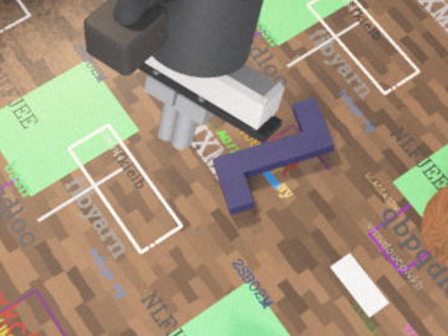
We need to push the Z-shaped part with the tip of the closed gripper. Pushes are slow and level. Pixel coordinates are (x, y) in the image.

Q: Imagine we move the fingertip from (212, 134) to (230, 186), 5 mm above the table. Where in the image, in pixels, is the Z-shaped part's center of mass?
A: (273, 154)

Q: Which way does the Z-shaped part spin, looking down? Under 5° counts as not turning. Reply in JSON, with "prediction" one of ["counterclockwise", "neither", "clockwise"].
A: {"prediction": "counterclockwise"}
